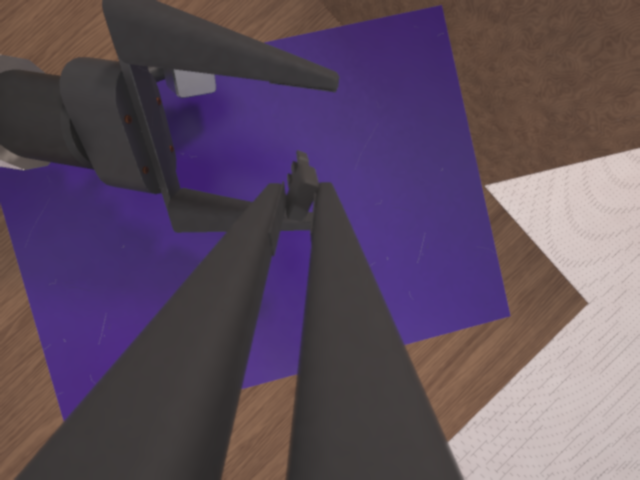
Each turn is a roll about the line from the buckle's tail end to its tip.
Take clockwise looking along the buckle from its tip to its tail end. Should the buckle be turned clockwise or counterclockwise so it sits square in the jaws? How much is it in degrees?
clockwise, 26°
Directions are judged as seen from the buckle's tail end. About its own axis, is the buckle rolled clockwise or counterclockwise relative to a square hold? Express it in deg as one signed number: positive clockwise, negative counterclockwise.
26
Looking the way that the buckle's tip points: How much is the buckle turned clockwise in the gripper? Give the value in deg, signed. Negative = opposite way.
26
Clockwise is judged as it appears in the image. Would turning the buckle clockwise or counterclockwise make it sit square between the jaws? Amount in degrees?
counterclockwise, 26°
